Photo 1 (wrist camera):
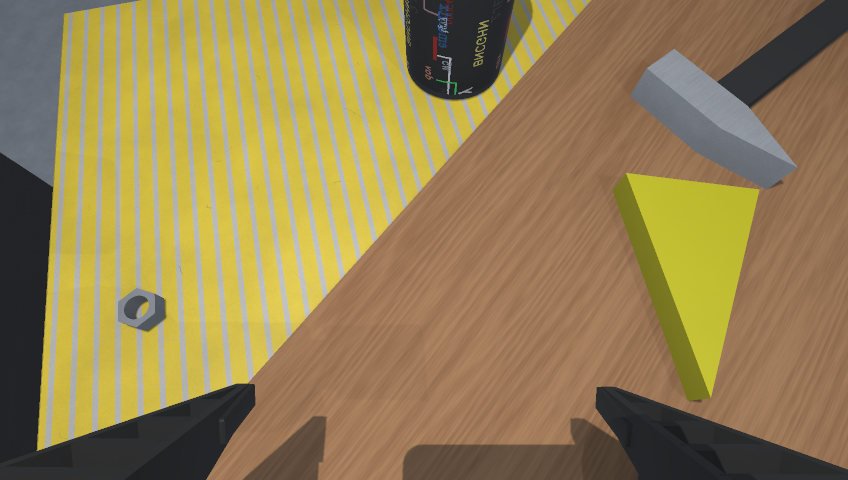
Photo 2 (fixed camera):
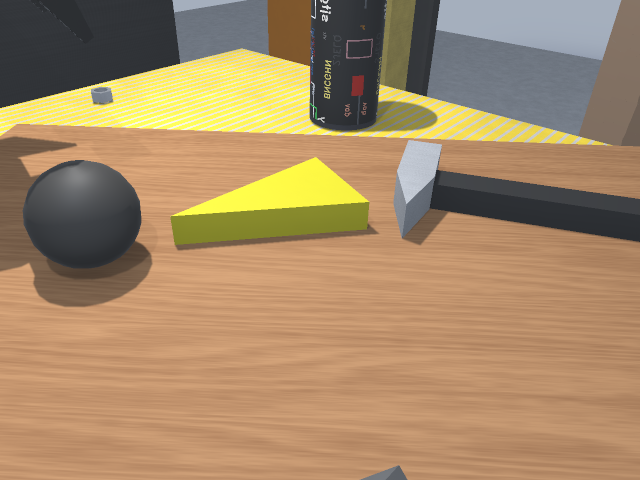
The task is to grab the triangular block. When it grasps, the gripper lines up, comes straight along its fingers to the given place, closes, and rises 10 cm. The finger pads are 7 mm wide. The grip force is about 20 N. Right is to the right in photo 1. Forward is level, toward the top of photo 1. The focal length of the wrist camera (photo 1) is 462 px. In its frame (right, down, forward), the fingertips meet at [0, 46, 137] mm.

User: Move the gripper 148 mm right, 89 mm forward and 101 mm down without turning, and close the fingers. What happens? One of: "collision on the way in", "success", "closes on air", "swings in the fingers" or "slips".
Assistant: success
